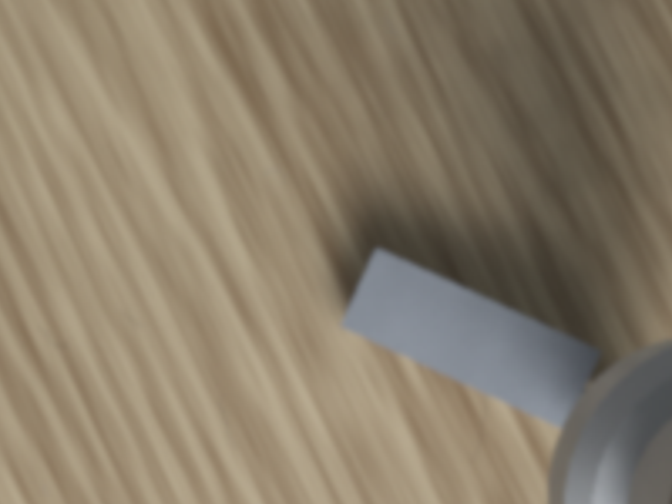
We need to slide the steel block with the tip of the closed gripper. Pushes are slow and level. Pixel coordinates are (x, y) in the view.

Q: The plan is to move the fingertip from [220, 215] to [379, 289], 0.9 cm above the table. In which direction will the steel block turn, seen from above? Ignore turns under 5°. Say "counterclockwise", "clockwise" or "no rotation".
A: no rotation
